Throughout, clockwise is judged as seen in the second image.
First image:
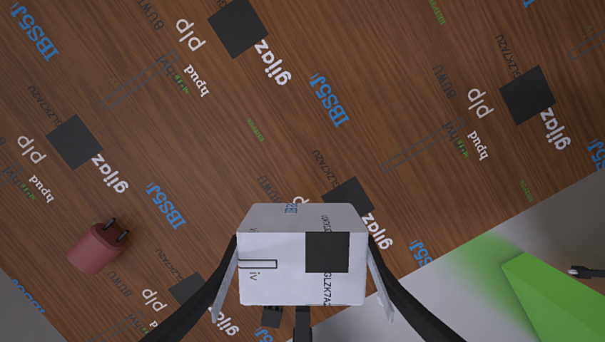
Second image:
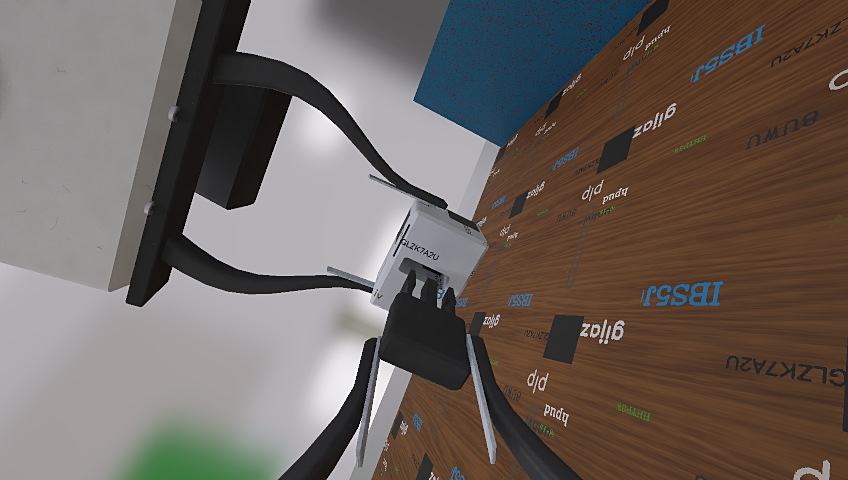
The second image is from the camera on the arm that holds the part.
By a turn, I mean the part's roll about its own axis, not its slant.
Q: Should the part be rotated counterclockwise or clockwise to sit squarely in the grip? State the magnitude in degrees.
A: 27° counterclockwise

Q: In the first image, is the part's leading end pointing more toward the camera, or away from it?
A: toward

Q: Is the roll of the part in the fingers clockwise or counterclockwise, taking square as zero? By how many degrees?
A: 27° clockwise
